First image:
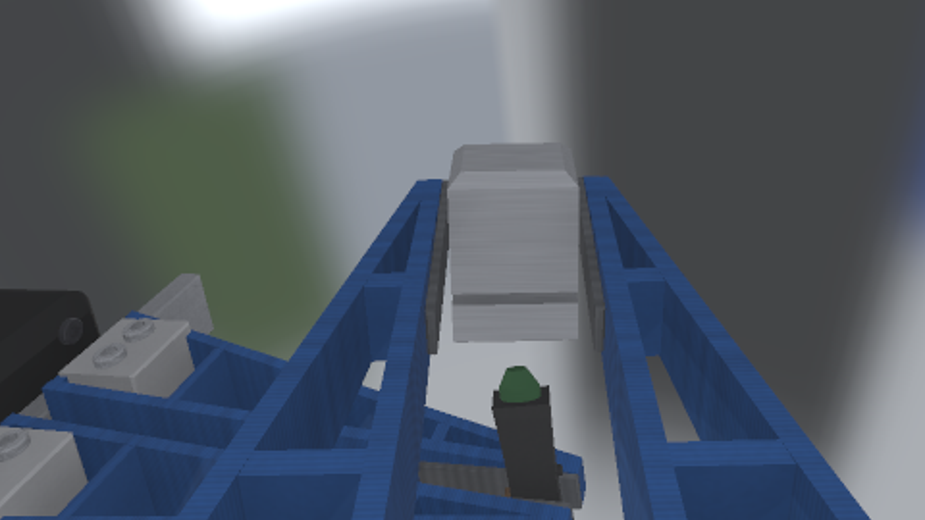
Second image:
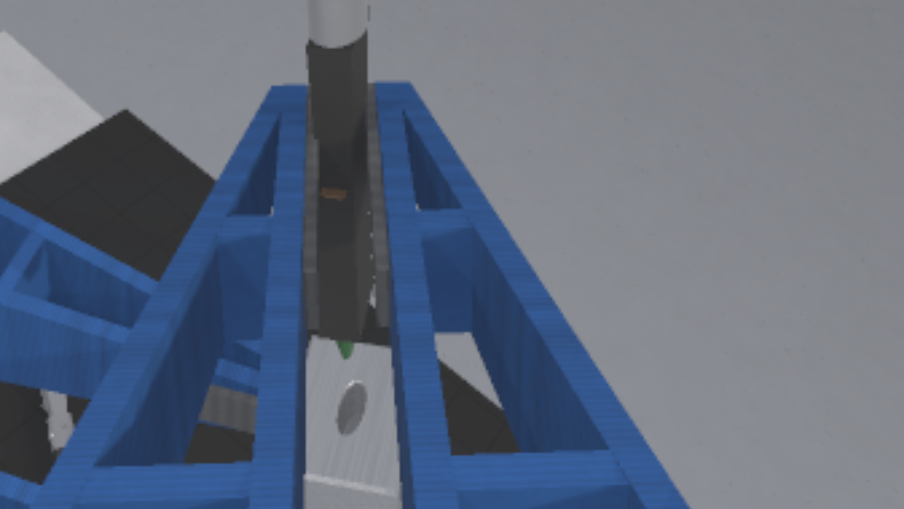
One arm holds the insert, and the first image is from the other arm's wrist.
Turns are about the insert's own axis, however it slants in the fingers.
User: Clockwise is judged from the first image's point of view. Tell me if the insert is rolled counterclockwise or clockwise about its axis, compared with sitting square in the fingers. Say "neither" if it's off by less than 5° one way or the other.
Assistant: counterclockwise
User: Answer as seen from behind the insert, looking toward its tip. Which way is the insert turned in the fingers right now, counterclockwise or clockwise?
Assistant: clockwise
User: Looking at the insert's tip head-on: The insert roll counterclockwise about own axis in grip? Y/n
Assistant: yes
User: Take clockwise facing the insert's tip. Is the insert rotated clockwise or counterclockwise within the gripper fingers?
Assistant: counterclockwise
